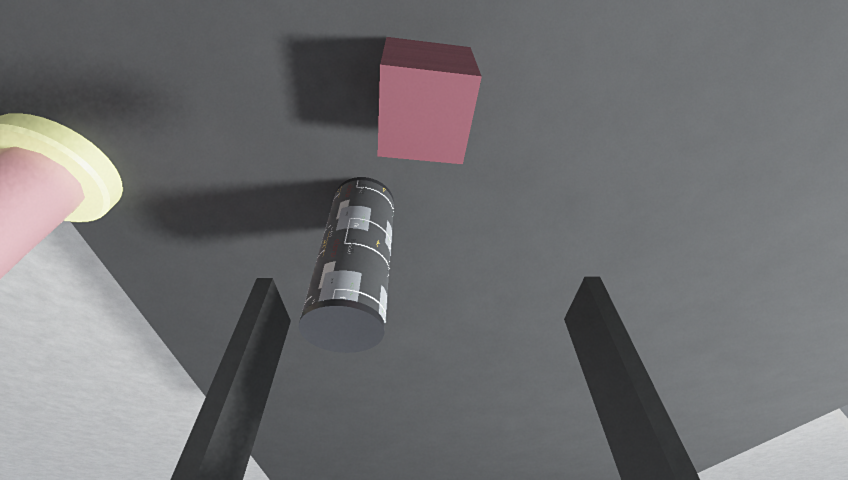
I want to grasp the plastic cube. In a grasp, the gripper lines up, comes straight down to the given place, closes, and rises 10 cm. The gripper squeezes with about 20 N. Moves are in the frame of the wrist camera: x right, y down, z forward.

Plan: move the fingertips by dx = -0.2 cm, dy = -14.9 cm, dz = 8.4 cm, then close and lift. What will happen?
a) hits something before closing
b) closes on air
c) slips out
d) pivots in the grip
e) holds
b
